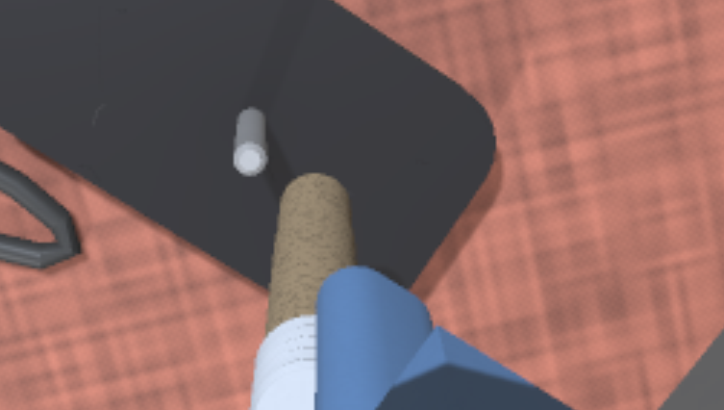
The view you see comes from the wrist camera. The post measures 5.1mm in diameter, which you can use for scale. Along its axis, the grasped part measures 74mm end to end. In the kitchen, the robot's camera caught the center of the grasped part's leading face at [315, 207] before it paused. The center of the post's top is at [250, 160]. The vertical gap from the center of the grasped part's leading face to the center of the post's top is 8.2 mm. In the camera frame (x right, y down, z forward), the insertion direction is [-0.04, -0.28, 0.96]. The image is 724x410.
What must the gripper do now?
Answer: Tilt the grasped part's rear end 2 deg right and 3 deg toward the top of the picture, pivoting on its leading end. Shift the grasped part 9.7 mm left and 5.6 mm toward the top of the picture. Then slide it straight on.
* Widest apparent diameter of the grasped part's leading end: 71 px
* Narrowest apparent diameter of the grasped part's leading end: 68 px
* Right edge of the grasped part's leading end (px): [350, 207]
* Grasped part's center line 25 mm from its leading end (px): [314, 260]
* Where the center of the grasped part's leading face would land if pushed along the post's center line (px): [313, 195]
